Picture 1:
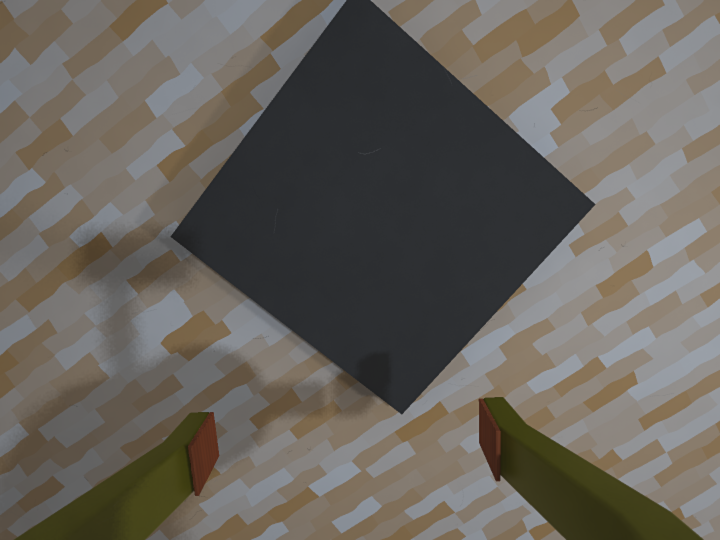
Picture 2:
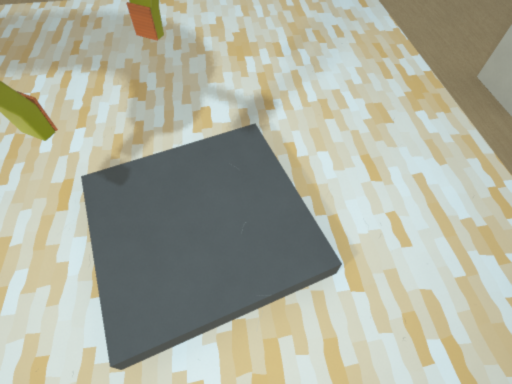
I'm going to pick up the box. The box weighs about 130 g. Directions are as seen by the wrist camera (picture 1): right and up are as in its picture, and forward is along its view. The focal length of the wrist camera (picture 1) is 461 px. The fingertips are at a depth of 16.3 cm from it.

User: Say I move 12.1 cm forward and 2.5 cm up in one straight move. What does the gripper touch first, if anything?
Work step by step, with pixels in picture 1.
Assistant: Path of the gripper's tip: (347, 427) to (353, 320)
Height above the table: 11.7 cm to -0.7 cm
After 9.6 cm, a finger hits the box at (437, 316).
Answer: The box
